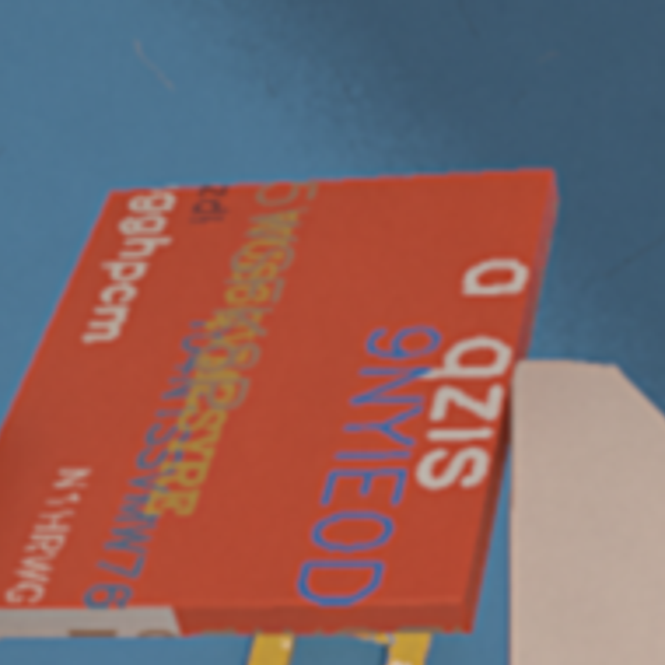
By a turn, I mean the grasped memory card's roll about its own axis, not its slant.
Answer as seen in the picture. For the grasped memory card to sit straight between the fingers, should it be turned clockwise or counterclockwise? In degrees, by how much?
9 degrees clockwise

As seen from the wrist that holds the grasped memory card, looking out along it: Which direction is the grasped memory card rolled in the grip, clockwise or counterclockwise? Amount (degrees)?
9 degrees counterclockwise
